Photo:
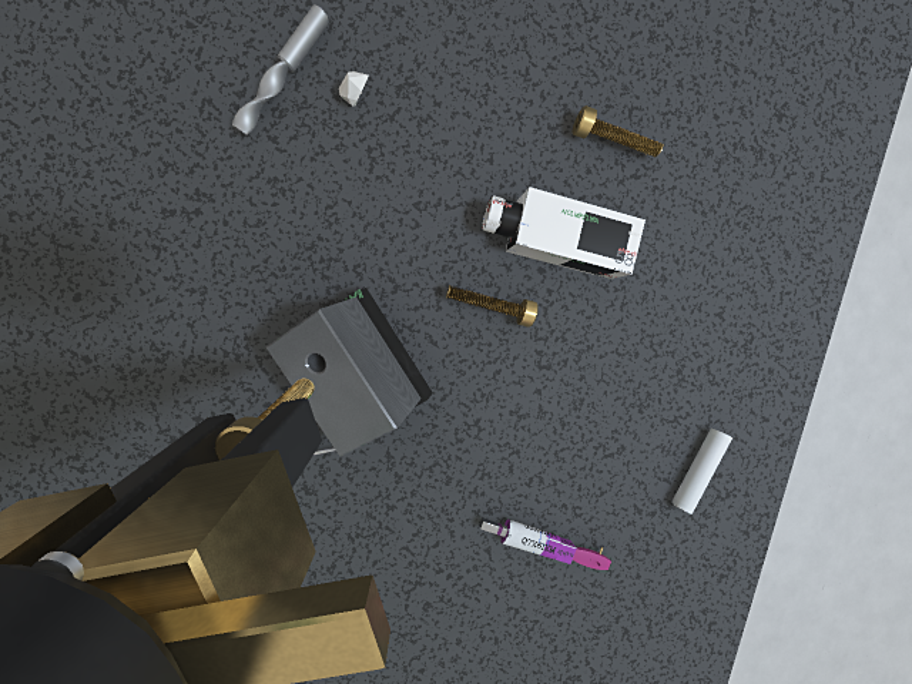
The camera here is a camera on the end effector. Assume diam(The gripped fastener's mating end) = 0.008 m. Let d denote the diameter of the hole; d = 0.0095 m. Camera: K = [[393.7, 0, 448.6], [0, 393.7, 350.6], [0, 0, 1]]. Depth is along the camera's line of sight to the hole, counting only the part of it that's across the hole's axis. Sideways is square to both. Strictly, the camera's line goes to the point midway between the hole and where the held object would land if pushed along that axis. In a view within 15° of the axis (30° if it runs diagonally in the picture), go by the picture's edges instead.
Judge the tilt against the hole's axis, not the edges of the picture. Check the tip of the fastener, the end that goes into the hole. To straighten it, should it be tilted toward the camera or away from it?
Toward the camera

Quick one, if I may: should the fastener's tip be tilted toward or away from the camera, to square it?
Toward

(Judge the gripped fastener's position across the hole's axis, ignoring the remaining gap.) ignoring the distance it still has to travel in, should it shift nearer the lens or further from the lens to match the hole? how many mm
further from the lens, 7.0 mm

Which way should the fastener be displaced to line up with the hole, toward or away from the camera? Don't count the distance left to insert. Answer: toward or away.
away

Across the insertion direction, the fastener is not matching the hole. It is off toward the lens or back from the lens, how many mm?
Toward the lens, 7.0 mm.

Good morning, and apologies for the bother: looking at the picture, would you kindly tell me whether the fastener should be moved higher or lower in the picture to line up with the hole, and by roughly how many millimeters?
Higher, by 6.4 mm
